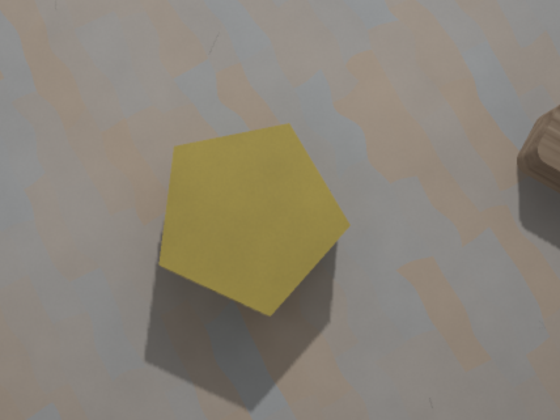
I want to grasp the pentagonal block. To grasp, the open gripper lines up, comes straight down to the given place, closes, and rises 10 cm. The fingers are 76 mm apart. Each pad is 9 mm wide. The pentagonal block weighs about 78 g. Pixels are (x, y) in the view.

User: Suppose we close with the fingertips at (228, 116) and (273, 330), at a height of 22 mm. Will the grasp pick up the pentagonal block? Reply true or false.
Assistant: true
